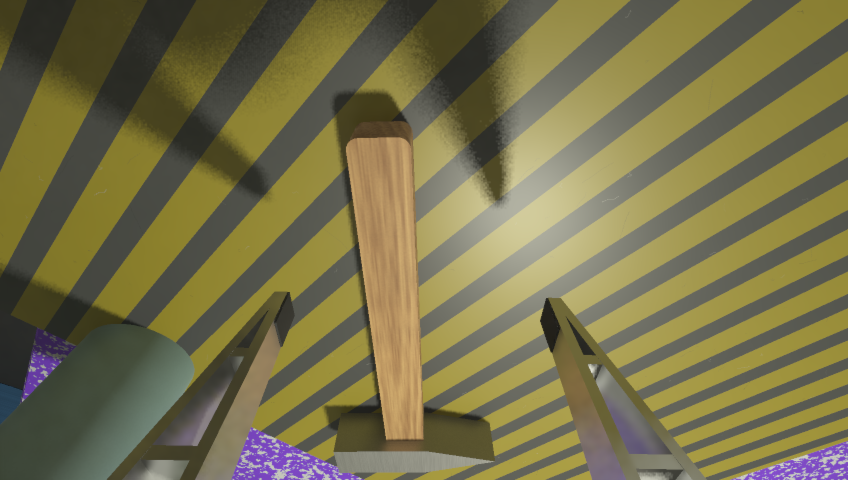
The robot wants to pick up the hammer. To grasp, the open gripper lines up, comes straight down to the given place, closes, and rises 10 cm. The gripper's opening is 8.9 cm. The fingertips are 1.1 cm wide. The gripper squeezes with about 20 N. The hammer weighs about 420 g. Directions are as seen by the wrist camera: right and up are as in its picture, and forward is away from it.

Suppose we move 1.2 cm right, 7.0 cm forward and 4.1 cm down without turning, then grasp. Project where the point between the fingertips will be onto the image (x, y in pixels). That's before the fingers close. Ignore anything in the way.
(441, 359)

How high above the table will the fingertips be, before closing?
0.9 cm

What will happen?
It swings in the fingers, since they grip too far from its center of mass.

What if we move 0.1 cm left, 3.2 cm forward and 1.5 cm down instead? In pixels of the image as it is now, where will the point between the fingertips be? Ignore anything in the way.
(417, 328)

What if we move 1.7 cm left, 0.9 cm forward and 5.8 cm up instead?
(373, 148)

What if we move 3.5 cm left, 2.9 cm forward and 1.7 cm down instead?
(338, 334)

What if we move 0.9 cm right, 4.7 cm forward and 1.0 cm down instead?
(437, 311)

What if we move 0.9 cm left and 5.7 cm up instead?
(393, 145)

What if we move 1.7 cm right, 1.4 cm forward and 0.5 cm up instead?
(460, 287)
